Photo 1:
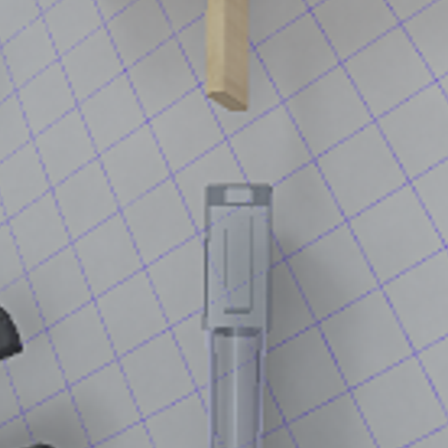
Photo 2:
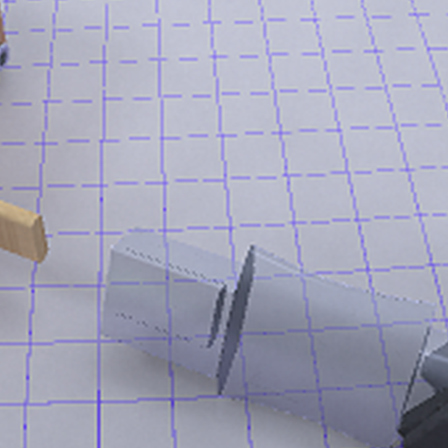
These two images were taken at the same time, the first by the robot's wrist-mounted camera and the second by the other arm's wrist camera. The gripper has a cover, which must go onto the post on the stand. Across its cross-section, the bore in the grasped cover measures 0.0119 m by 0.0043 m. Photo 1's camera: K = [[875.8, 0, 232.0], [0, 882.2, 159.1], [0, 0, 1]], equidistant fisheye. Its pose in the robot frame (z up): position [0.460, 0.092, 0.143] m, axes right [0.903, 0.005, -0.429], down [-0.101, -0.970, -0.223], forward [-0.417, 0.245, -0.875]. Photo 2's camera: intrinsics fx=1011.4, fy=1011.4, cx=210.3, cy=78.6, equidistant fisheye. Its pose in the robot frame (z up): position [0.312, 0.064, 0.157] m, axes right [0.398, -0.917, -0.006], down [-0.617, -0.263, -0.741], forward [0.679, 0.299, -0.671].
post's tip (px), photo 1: x=227, y=102
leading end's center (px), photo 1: x=238, y=195
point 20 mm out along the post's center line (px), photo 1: x=227, y=223
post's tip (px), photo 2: x=40, y=239
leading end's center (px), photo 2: x=117, y=280
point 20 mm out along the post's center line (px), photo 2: x=142, y=277
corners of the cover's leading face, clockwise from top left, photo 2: x=110, y=247, x=137, y=225, x=124, y=310, x=98, y=335
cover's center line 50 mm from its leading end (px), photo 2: x=394, y=377
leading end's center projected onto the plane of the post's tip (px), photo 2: x=43, y=252
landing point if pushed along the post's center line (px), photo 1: x=239, y=108
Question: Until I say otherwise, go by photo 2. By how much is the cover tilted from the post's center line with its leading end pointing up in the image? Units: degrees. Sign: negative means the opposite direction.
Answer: 0
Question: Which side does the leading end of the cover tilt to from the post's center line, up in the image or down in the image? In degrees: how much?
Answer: 0°
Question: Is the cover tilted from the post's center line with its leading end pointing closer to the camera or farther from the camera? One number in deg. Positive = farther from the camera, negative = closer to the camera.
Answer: 1
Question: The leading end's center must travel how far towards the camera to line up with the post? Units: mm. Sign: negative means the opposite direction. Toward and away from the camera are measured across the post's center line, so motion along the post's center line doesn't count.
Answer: 3
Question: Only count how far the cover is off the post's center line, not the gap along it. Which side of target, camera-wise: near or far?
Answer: Far.
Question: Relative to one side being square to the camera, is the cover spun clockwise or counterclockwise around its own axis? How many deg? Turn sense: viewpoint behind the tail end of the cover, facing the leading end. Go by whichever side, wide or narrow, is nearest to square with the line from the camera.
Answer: counterclockwise, 33°
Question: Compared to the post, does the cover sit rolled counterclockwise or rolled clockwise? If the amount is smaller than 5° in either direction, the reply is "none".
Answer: clockwise
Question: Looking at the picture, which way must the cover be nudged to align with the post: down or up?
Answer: Up
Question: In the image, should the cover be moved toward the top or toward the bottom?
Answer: Top
